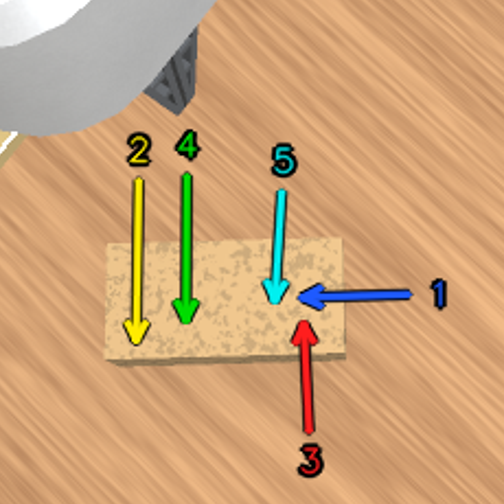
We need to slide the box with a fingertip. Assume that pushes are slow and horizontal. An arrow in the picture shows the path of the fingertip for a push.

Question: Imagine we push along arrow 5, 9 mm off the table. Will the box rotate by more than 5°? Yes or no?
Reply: Yes
